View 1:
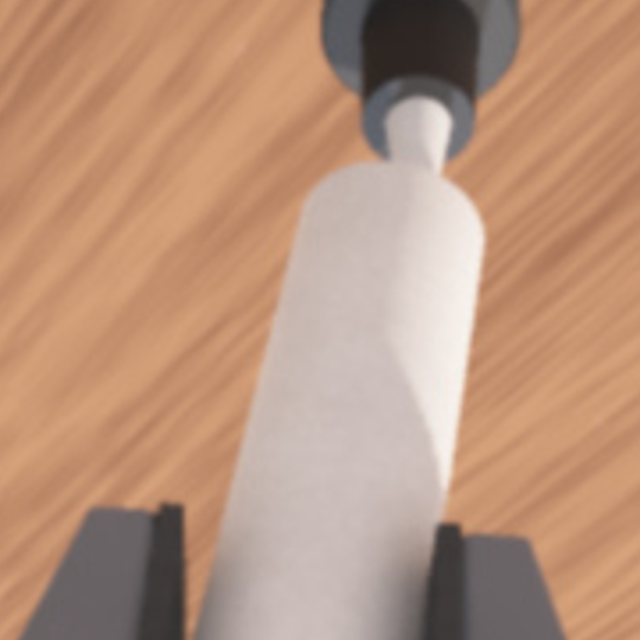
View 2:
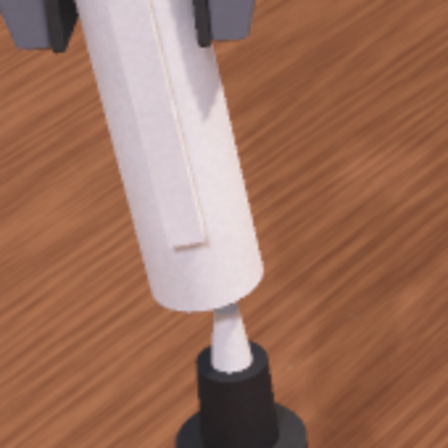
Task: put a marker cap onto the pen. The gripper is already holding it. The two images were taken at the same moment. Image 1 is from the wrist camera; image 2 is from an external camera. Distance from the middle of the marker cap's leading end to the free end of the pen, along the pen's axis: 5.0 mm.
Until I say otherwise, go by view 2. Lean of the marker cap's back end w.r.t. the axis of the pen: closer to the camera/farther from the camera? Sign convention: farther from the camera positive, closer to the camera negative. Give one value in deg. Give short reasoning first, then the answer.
If it were straight, the marker cap would be seen about 57° from end-on
It's seen about 58° from end-on
Its back end leans 58 - 57 = 1° farther from the camera, so its leading end points closer to the camera
So: 1
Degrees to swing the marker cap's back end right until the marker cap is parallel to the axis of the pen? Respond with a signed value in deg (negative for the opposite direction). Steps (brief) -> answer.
Leading end at (207, 280)
30 mm back along its center line: (159, 83)
If it were straight, that would be at (184, 81)
The difference has a component of 24.9 px left
At about 7.94 px/mm, that's 24.9 / 7.94 = 3.1 mm
Its back end leans asin(3.1 / 30) = 6° that way, so its leading end points right
So: 6
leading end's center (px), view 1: (391, 232)
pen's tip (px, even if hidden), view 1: (416, 188)
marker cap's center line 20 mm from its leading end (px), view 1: (356, 405)
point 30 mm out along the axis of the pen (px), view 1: (410, 453)
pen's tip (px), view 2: (225, 308)
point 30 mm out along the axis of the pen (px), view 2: (204, 112)
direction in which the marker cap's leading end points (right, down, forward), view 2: [0.21, 0.85, 0.49]
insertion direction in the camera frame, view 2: [0.11, 0.85, 0.51]
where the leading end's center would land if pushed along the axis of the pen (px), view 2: (211, 311)
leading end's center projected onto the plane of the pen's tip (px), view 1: (392, 193)
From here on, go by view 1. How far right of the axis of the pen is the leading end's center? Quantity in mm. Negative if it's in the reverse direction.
-2.0
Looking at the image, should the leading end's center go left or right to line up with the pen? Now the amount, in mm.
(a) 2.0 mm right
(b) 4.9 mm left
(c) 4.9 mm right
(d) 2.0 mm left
a
